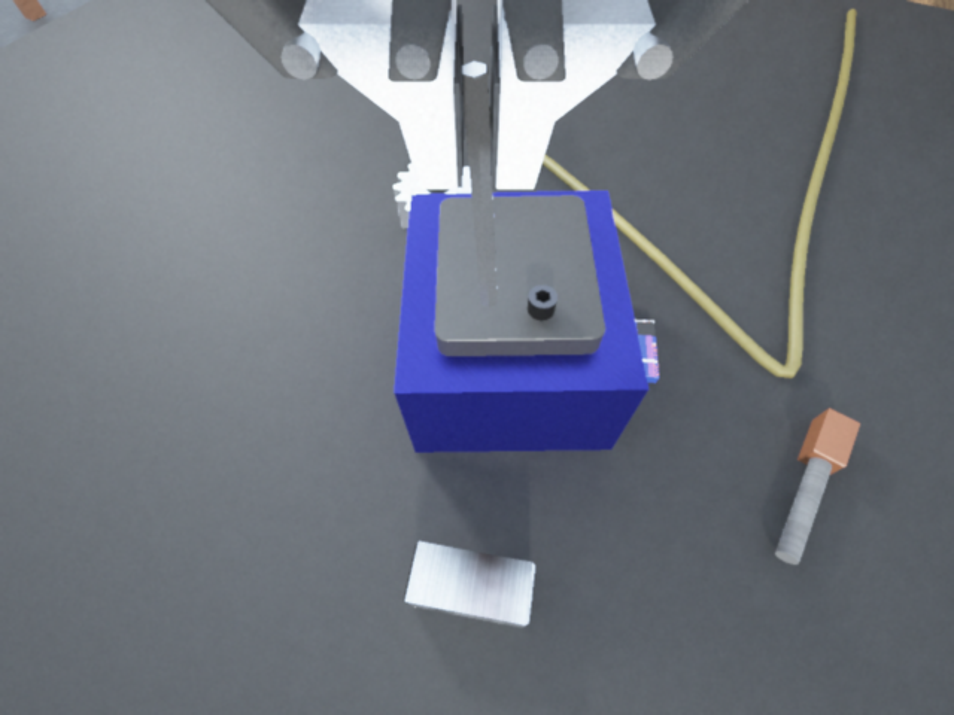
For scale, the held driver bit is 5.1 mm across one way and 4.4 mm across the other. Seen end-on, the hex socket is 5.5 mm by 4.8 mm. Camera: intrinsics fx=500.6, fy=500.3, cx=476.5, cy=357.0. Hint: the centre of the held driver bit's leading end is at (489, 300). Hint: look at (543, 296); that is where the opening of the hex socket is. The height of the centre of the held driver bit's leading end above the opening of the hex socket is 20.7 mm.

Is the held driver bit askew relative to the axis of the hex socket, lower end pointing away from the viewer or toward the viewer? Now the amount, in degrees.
0°
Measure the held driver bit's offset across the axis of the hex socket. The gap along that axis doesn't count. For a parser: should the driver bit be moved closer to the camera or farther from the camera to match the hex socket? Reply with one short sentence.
It should be moved farther from the camera.
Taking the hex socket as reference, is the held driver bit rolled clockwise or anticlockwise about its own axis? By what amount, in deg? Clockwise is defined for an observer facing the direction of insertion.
Unclear from this view: probably between 6° clockwise and 23° anticlockwise. I'd look again from closer, or from another side.
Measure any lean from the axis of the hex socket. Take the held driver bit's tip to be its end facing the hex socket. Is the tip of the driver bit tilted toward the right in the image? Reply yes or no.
yes
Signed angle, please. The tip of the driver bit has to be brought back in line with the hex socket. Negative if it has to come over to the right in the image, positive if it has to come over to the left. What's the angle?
2°
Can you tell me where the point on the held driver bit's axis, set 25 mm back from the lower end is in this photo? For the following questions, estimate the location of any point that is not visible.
(484, 234)
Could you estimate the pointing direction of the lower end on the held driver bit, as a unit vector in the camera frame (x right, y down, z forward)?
[0.06, 0.51, 0.86]
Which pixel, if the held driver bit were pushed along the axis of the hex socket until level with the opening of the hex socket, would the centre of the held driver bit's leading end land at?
(488, 341)
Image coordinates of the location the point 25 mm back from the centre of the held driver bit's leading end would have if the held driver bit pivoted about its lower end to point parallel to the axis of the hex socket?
(489, 233)
